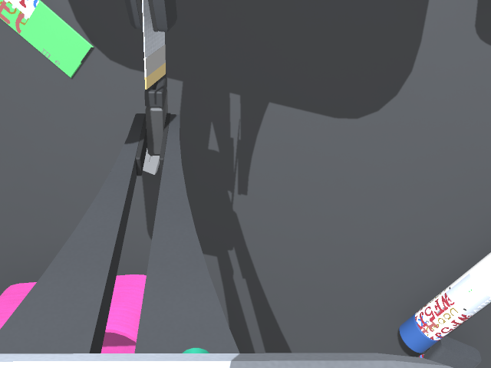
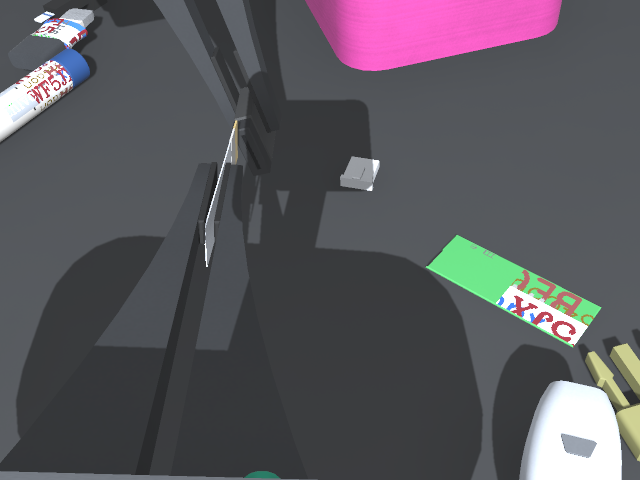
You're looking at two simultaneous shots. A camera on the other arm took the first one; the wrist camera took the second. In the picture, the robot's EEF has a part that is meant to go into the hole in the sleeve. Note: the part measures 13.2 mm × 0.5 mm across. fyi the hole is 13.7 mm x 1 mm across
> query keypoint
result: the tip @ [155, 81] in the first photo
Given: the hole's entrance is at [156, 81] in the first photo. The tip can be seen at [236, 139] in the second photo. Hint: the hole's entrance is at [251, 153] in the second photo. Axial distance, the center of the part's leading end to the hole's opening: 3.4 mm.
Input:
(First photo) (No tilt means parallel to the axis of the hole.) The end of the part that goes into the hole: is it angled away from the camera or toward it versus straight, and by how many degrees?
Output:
Away from the camera, 3°

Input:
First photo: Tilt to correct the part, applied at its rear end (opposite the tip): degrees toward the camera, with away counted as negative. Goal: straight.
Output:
-3°

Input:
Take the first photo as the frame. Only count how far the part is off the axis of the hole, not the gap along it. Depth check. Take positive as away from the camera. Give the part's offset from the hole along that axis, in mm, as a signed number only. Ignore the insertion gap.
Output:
-9

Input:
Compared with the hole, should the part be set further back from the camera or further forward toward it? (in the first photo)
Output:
Further back

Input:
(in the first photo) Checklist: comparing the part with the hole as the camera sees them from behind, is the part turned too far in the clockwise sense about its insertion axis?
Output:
Yes
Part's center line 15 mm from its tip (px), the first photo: [154, 35]
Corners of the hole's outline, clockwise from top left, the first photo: [156, 74], [159, 74], [155, 89], [152, 89]
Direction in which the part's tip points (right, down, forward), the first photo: [-0.08, 0.81, 0.58]
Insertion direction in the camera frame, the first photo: [-0.05, 0.84, 0.54]
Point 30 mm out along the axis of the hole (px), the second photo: [239, 221]
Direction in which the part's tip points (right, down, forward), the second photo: [0.08, -0.69, 0.72]
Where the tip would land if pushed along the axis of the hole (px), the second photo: [238, 132]
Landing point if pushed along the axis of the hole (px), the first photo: [156, 91]

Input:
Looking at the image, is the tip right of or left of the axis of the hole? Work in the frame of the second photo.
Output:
Left
